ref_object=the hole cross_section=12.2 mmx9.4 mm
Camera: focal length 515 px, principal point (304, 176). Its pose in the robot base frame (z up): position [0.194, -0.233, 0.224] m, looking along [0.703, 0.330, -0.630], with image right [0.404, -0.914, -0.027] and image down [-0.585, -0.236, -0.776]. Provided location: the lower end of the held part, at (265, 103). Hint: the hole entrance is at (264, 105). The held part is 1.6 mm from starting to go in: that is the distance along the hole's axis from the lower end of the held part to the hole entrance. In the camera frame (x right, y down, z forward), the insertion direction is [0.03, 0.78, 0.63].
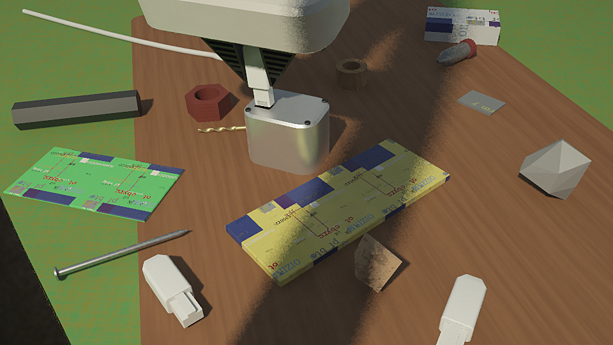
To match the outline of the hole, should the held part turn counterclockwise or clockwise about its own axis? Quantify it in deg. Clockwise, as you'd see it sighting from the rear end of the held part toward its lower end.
0.0°
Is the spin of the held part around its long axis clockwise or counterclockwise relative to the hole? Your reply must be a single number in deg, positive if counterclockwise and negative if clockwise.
0.0
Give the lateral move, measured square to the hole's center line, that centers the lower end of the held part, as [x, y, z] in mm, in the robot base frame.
[0.0, 0.9, 0.0]
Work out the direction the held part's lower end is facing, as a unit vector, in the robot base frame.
[0.00, -0.06, -1.00]
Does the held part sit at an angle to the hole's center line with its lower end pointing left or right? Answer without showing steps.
right
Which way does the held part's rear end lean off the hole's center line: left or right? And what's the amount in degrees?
3.0° left
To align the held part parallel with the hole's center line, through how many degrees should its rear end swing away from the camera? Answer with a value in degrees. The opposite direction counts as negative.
-1.8
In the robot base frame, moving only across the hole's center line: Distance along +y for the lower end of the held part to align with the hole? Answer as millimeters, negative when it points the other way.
+0.9
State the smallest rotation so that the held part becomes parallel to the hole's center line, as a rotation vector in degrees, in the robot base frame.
[4, 0, 0]
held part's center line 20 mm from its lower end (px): (261, 78)
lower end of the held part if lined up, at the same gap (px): (263, 103)
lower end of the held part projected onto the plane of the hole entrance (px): (265, 105)
